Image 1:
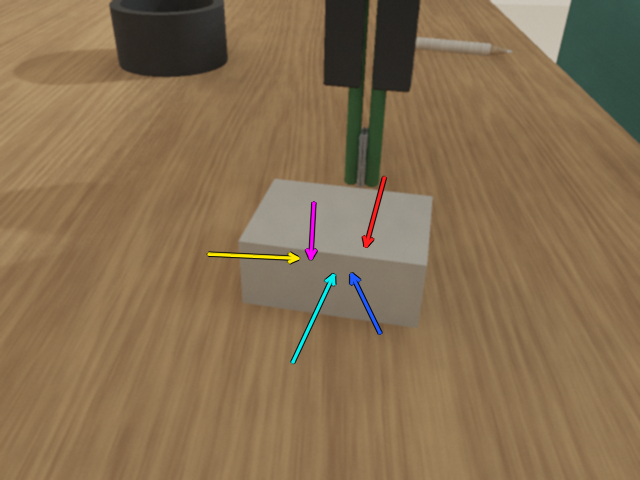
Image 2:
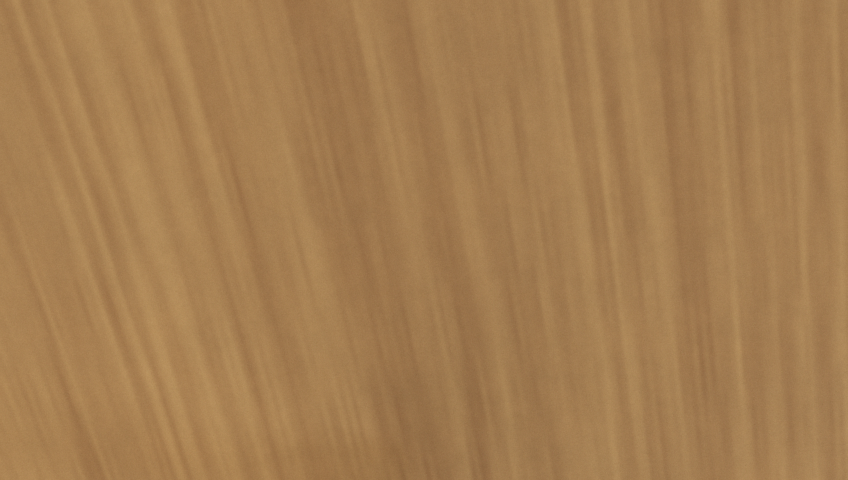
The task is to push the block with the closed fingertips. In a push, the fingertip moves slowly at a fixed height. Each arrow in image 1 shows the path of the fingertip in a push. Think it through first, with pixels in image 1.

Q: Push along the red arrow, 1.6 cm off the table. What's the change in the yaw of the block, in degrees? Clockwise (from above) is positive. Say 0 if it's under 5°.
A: Center of mass: (340, 247)
Path: (384, 177) to (366, 245)
Looking along the push, its line passes 1.0 cm left of the center of mass.
Pushing on the left turns it clockwise.
Answer: 14
